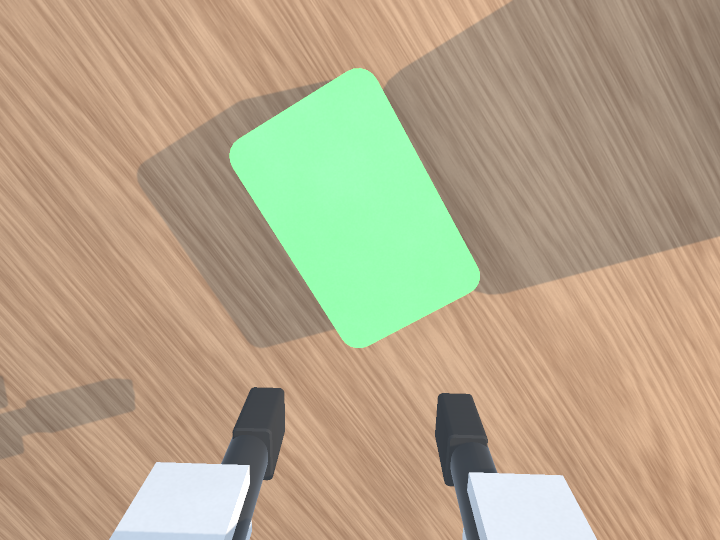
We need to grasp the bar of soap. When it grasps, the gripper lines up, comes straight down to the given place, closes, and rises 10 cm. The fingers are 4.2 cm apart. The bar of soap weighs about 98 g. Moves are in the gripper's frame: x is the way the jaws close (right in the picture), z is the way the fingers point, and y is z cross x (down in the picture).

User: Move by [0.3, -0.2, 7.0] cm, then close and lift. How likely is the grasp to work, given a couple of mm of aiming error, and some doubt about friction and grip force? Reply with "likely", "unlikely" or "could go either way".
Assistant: unlikely

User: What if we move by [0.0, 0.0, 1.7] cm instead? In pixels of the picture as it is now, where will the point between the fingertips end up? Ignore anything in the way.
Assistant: [361, 383]

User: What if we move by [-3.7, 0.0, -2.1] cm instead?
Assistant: [204, 456]
